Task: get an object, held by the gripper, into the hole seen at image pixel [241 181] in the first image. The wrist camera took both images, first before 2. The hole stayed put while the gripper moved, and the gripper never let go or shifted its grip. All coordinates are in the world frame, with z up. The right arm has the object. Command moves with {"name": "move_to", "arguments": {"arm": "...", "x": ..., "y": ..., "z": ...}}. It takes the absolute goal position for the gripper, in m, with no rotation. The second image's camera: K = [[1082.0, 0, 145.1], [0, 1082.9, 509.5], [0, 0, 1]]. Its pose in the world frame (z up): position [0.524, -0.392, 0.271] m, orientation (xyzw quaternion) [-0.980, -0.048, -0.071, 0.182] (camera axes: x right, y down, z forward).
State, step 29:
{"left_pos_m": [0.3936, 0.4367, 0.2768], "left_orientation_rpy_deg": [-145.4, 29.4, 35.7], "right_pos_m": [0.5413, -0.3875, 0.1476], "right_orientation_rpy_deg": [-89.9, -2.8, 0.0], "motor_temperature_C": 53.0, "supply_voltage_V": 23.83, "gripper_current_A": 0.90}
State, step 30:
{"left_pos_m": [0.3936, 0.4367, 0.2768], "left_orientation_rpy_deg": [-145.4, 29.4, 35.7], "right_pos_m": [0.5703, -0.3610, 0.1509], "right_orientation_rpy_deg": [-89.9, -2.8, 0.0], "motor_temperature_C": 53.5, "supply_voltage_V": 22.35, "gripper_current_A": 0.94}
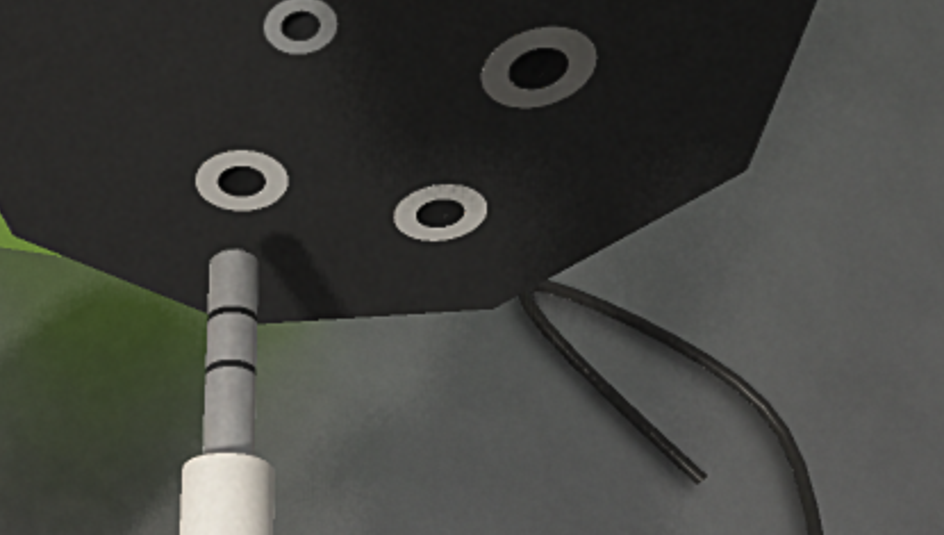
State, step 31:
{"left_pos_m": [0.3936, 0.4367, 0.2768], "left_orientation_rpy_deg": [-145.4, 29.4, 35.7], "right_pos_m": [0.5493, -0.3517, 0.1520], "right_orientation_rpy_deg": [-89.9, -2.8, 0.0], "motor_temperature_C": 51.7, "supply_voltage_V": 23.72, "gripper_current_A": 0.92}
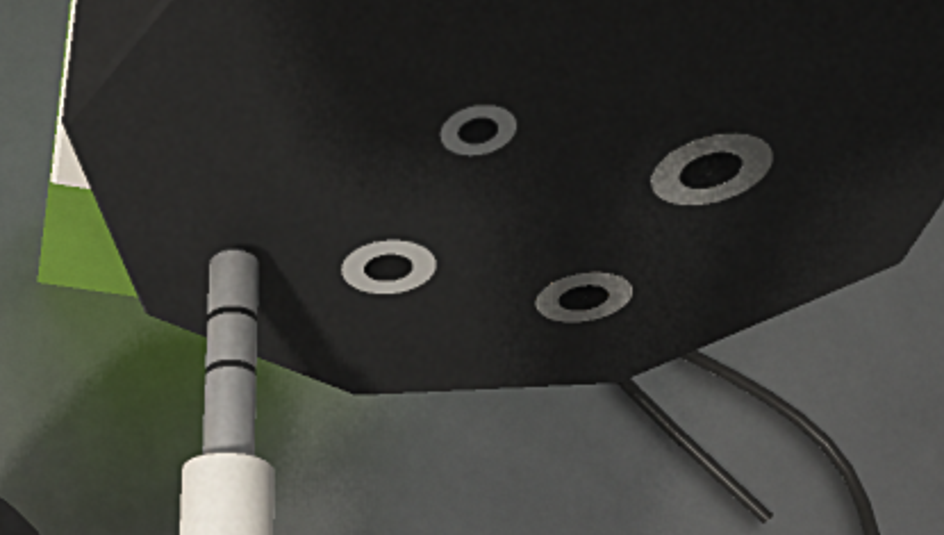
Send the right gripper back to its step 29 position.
{"name": "move_to", "arguments": {"arm": "right", "x": 0.5413, "y": -0.3875, "z": 0.1476}}

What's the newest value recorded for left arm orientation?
[-145.4, 29.4, 35.7]
